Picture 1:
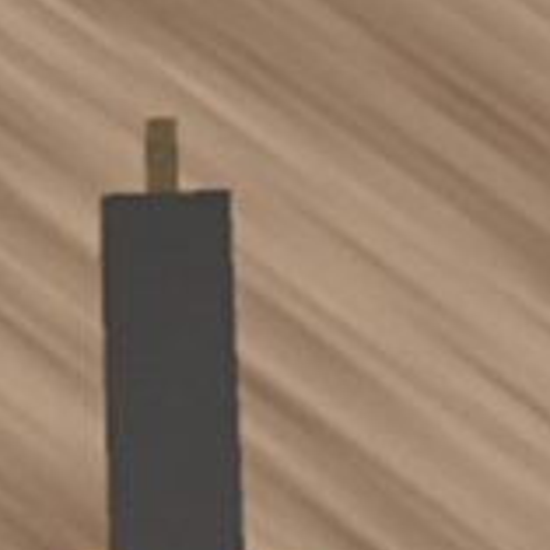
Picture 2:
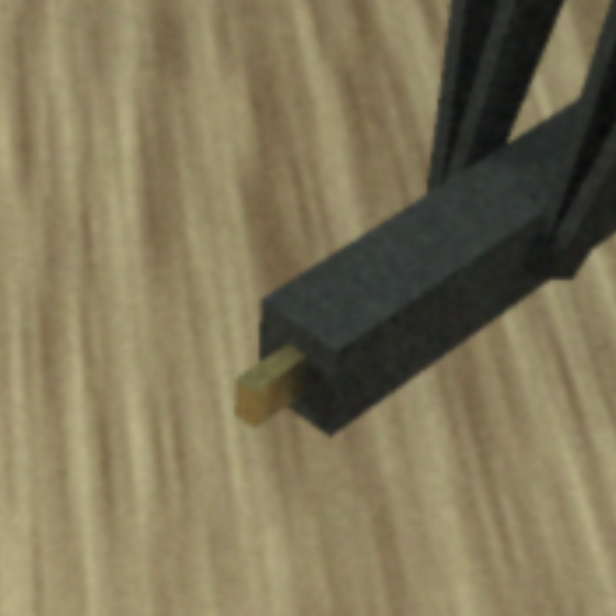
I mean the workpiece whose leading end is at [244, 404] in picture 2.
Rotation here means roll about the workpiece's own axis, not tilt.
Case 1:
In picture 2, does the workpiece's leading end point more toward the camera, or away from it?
toward
